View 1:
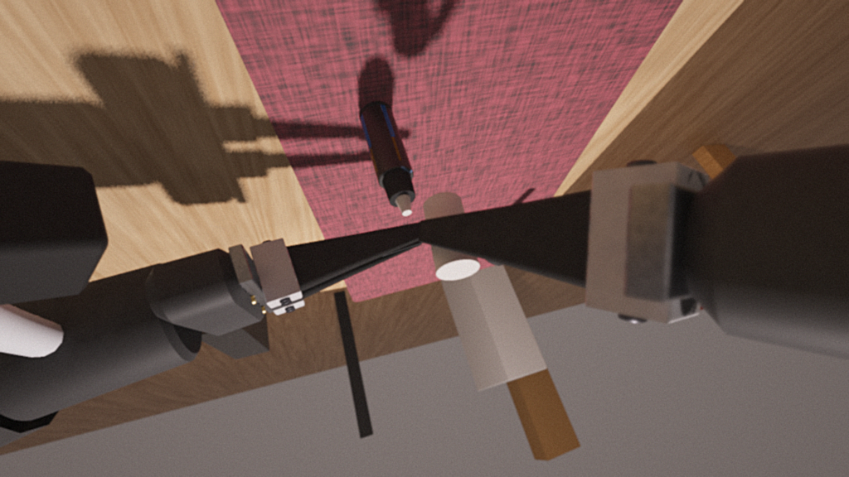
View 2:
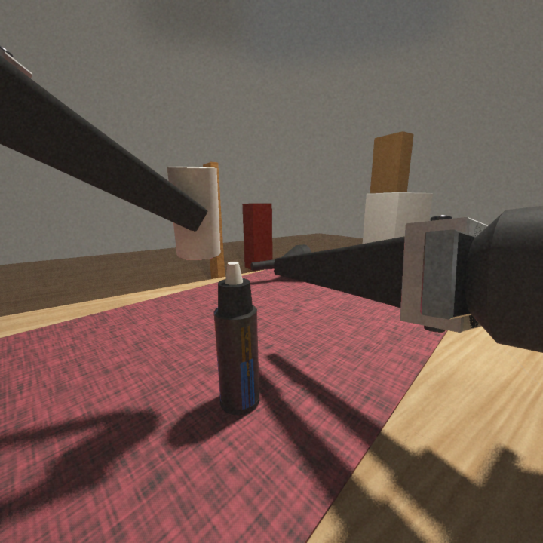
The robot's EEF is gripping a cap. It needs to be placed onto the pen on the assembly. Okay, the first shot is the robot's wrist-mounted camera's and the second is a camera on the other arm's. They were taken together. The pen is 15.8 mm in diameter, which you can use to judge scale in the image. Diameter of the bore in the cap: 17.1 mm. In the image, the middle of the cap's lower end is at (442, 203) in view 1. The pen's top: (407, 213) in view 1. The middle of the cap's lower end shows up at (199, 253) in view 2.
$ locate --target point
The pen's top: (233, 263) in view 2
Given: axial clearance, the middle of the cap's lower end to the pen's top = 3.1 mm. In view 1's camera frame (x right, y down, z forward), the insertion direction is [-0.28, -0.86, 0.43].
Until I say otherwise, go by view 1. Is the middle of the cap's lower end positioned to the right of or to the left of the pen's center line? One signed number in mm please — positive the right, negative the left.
+18.0
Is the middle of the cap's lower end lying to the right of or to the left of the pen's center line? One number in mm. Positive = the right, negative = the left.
+18.0
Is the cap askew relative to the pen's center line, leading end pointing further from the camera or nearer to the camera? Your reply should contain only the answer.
further
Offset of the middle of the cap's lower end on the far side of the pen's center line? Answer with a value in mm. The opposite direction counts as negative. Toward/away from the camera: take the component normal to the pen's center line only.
-2.5
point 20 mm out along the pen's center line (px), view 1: (418, 247)
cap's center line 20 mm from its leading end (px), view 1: (450, 238)
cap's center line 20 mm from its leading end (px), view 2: (195, 209)
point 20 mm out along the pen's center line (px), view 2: (230, 216)
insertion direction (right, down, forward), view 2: [0.01, 0.97, 0.25]
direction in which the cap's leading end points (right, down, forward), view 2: [-0.03, 0.92, 0.38]
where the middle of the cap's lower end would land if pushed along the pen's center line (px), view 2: (199, 259)
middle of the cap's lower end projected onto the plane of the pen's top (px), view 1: (440, 198)
